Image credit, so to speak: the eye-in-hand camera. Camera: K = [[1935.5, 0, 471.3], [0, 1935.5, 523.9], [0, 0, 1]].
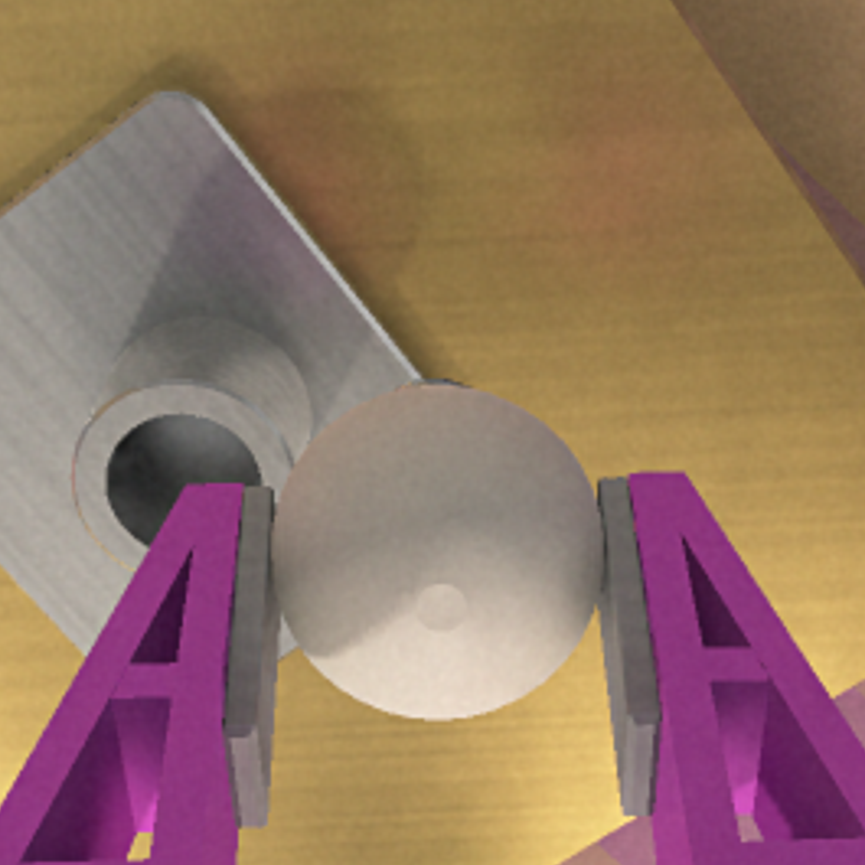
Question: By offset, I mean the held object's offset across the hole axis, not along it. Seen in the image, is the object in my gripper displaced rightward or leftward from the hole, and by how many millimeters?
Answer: Rightward, 19 mm
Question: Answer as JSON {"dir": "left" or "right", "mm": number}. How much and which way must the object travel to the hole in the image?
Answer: {"dir": "left", "mm": 19}
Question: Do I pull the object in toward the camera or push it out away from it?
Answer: Push it out away from the camera, 13 mm.
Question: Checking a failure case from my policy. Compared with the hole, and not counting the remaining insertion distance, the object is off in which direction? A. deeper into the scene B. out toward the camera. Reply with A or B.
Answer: B
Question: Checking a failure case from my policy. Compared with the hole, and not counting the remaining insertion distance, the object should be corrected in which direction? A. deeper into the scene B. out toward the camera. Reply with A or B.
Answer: A
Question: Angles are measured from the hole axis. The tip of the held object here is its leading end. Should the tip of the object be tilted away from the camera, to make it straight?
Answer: No
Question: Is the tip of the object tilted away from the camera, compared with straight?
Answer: Yes
